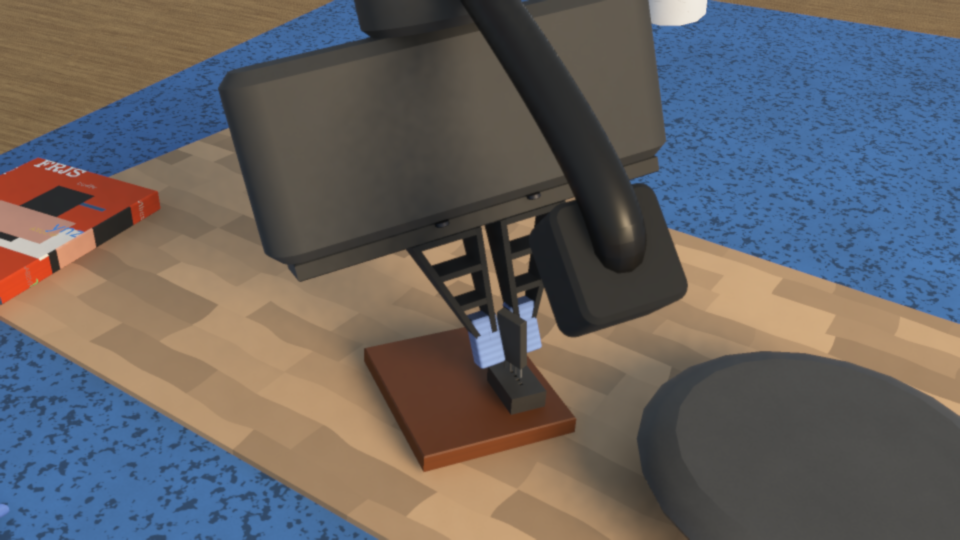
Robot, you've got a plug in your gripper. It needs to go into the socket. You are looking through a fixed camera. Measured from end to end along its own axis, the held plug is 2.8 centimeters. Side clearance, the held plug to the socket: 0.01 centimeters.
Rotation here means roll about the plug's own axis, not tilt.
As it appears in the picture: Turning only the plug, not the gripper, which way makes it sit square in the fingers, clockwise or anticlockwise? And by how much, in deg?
clockwise, 21°

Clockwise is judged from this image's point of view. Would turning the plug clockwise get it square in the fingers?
yes

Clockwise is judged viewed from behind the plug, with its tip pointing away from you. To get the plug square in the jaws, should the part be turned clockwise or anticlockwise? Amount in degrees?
clockwise, 21°
